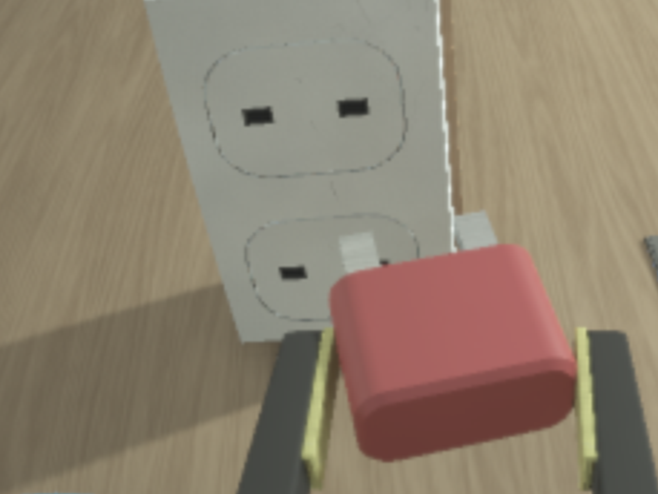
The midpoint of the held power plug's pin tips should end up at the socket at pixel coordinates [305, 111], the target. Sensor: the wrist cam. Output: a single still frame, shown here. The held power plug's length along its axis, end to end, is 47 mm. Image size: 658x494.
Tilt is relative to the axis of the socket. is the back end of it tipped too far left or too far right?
right
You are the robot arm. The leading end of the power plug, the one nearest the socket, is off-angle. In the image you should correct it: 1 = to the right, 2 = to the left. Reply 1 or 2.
1
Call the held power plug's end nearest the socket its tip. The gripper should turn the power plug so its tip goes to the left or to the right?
So the tip goes to the right.
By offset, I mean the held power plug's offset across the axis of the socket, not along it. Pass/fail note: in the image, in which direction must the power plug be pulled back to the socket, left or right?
Left
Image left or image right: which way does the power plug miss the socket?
Image right
